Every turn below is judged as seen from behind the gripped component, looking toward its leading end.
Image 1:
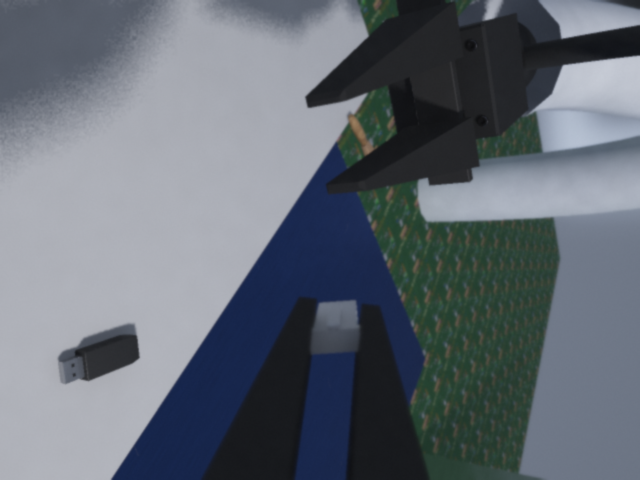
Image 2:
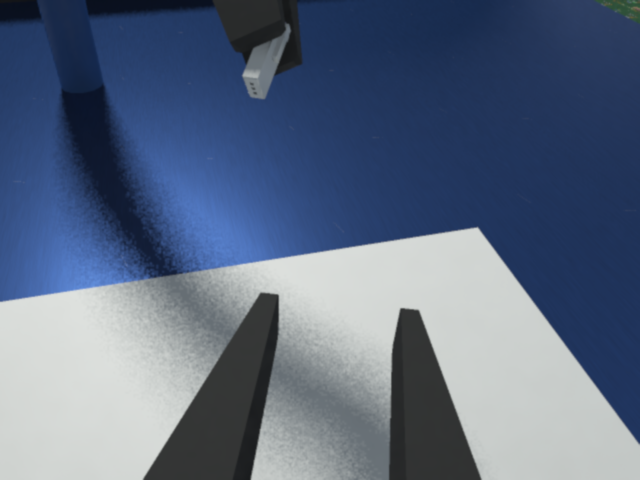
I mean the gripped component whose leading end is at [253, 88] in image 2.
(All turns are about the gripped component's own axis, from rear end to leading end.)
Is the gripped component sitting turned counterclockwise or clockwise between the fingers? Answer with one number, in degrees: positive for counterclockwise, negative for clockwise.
11
